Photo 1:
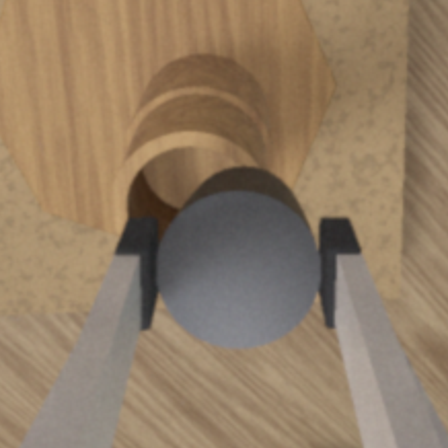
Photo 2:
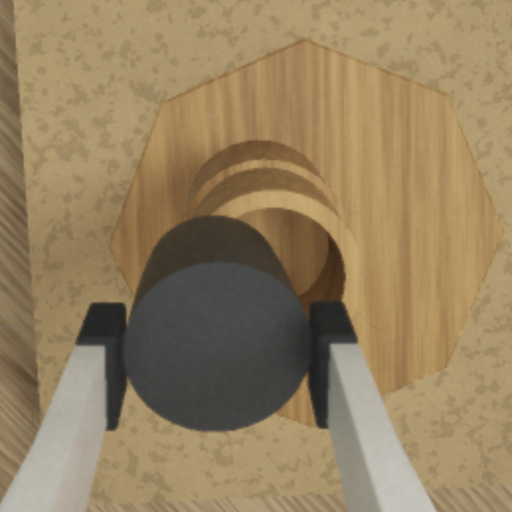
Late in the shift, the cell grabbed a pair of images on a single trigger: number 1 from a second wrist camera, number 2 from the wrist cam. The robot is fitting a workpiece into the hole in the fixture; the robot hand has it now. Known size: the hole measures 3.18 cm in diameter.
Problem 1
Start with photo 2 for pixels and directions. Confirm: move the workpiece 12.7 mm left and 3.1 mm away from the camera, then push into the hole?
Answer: No. That move goes the wrong way. Tilt the workpiece's back end 8° towards the camera, pivoting on its leading end. Shift the workpiece 12.7 mm right and 3.1 mm away from the camera. Then guide it straight in.
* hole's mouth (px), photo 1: (191, 206)
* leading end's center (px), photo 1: (244, 222)
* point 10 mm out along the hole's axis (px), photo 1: (188, 225)
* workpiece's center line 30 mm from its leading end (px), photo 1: (238, 269)
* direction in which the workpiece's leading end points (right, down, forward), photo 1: [0.00, -0.14, 0.99]
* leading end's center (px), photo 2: (212, 277)
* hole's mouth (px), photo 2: (272, 279)
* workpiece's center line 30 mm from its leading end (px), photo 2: (218, 348)
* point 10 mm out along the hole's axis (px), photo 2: (275, 293)
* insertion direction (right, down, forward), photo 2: [-0.04, -0.14, 0.99]
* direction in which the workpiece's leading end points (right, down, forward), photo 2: [-0.08, -0.27, 0.96]
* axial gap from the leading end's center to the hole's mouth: 4.9 mm
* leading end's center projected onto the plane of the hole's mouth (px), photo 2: (212, 271)
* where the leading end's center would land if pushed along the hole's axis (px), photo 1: (243, 213)
